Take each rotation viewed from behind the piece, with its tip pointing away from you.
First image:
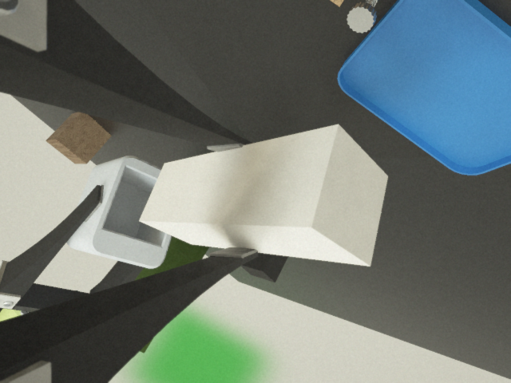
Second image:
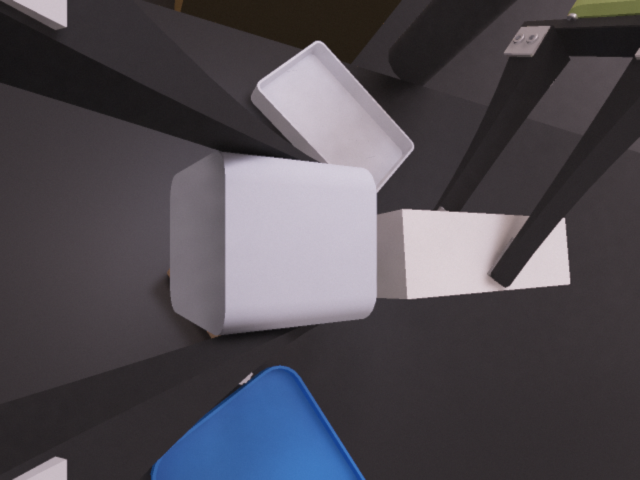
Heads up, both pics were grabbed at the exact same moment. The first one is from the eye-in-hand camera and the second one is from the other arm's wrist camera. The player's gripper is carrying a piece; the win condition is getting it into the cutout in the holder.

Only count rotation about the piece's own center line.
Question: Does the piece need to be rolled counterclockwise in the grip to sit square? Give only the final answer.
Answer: Yes
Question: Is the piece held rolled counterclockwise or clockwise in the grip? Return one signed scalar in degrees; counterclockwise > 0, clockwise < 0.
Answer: -26
